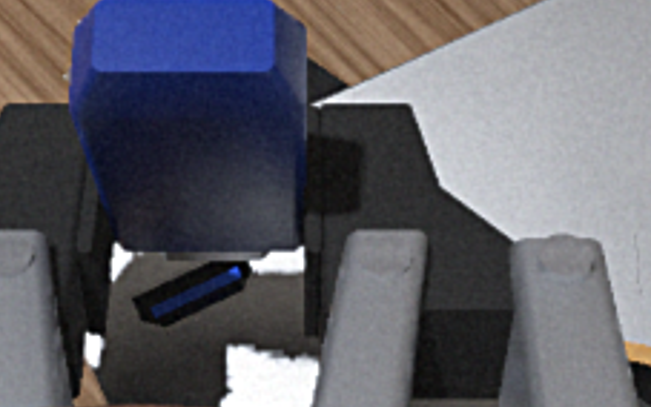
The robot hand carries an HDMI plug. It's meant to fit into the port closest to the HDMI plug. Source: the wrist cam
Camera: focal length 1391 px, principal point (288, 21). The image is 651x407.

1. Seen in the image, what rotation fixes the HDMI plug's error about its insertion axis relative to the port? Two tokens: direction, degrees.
anticlockwise 26
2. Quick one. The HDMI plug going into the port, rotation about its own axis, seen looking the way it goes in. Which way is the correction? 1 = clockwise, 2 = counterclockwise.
2
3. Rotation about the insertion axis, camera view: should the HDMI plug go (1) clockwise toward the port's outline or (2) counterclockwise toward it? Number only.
2
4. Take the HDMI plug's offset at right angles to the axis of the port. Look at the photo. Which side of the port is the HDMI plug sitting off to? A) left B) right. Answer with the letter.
B
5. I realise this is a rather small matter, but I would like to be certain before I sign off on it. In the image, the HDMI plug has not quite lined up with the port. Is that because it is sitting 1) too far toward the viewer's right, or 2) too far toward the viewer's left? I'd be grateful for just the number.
1
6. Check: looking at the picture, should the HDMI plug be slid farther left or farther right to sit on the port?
Farther left
